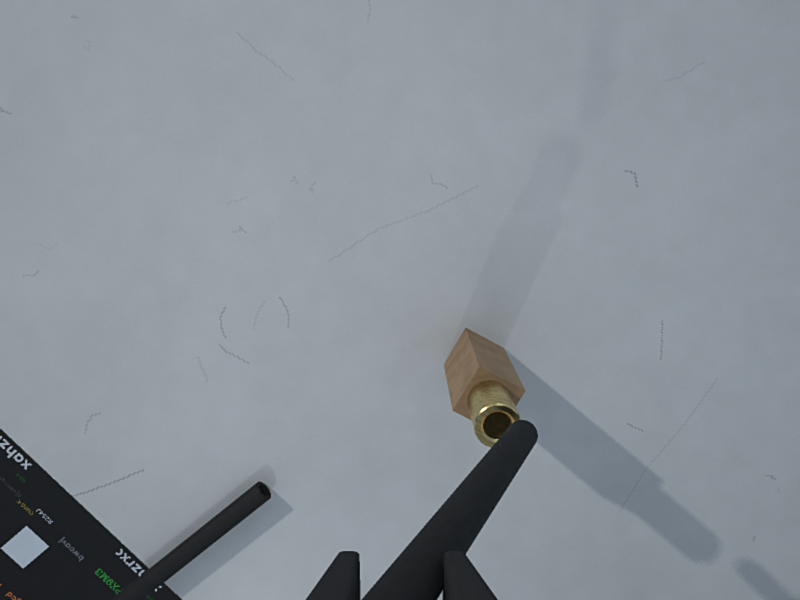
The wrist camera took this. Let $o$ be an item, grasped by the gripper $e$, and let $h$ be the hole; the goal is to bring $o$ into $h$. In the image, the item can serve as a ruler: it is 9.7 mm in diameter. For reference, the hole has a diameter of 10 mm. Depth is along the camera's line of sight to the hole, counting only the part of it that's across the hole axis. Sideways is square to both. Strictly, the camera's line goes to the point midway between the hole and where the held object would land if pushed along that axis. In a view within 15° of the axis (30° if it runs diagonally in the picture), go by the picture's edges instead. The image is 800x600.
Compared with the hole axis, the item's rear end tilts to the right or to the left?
Left
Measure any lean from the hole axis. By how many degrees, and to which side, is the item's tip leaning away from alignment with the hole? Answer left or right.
15 degrees, right
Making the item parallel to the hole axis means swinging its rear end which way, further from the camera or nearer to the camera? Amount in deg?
Further, 16°
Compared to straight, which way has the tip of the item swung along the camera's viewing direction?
Away from the camera
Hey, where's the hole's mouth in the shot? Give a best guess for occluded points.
[497, 426]
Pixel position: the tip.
[522, 434]
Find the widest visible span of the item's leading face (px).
31 px
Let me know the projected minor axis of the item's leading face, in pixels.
28 px
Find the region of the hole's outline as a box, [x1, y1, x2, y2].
[483, 412, 512, 440]
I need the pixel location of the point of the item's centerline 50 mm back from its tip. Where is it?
[487, 482]
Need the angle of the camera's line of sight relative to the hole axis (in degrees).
25°
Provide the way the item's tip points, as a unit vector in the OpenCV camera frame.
[0.35, -0.05, 0.94]
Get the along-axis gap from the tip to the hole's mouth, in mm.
10.8 mm
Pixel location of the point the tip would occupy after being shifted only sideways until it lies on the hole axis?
[502, 440]
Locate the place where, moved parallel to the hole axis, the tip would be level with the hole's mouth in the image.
[517, 421]
